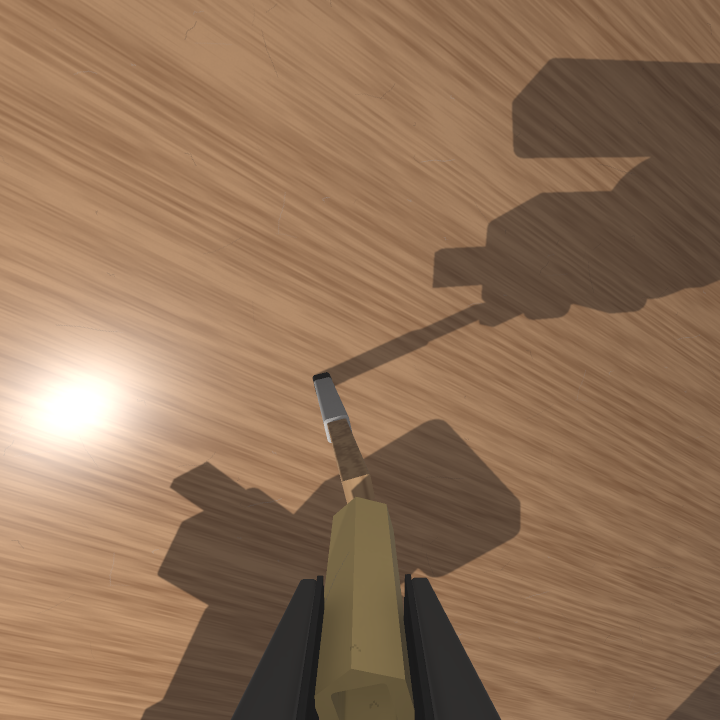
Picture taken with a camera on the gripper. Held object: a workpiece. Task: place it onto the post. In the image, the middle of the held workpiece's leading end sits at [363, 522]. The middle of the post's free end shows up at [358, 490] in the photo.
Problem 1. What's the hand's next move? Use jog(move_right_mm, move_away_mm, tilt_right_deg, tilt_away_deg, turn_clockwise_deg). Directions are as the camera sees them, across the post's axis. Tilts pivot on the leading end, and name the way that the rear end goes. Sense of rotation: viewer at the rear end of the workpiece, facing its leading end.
jog(1.1, -3.3, 11, 0, 3)

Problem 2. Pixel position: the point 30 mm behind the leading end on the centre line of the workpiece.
[364, 687]

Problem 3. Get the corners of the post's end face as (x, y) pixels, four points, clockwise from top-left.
[342, 481], [370, 473], [375, 498], [347, 506]

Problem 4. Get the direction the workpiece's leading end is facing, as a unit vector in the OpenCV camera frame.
[-0.01, -0.25, 0.97]

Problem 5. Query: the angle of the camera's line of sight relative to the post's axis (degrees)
32°

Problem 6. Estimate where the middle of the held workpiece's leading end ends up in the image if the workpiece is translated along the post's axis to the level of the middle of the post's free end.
[358, 504]

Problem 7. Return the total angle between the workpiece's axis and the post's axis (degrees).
11°
